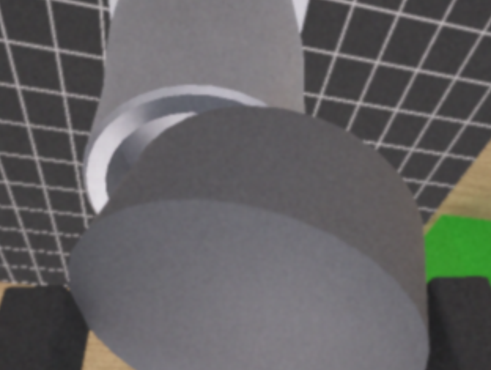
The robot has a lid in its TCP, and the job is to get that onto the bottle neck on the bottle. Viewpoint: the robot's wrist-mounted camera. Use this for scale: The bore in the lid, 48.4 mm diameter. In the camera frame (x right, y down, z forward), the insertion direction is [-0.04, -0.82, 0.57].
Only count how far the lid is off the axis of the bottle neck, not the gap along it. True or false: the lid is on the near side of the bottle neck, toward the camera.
True
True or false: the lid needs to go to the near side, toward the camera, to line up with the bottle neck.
False
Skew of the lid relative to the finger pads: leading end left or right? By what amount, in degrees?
right, 16°
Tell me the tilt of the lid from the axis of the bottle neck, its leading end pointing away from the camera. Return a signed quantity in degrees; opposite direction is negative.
4
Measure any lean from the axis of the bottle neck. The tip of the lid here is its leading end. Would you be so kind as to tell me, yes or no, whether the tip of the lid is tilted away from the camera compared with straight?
Yes
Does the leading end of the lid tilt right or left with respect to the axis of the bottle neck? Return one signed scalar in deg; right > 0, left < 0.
16
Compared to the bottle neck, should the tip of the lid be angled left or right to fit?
Left.
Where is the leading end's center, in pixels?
[266, 249]
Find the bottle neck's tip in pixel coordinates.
[202, 199]
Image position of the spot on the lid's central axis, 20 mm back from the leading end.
[237, 342]
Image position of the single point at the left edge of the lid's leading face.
[130, 224]
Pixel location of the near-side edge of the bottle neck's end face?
[192, 94]
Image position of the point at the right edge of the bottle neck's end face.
[311, 198]
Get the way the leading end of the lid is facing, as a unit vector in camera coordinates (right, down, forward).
[0.23, -0.75, 0.61]
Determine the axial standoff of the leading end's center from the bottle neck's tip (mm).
16.0 mm
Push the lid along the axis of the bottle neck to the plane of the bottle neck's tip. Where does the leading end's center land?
[261, 187]
